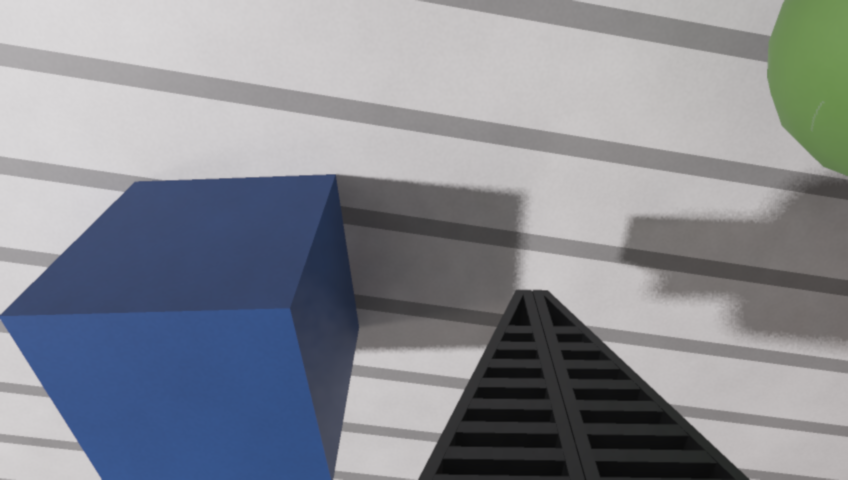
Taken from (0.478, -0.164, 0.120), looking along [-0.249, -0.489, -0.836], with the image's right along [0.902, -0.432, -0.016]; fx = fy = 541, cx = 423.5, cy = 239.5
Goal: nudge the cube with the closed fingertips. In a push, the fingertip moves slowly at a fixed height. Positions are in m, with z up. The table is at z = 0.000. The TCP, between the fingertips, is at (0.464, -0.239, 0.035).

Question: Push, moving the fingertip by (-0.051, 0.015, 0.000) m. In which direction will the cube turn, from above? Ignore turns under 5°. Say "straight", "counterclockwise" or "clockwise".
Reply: straight
